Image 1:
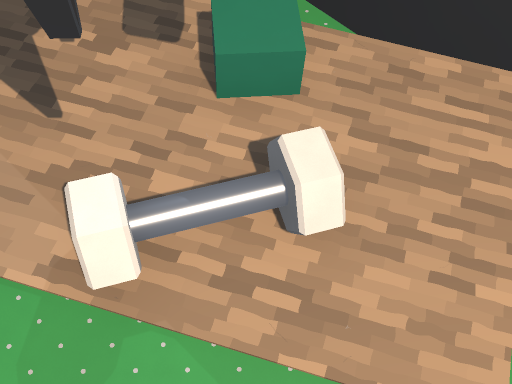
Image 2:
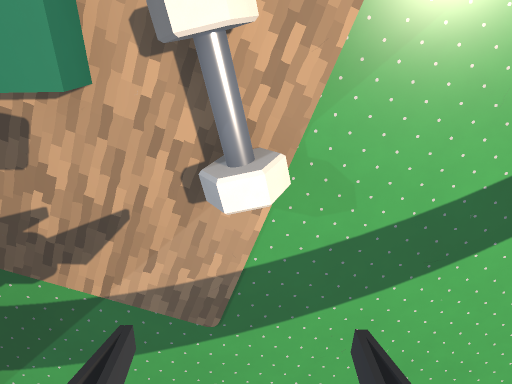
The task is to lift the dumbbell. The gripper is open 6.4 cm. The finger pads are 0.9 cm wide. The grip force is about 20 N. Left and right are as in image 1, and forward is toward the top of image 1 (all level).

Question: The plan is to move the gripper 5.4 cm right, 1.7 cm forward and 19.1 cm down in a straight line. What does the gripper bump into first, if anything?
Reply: Nothing
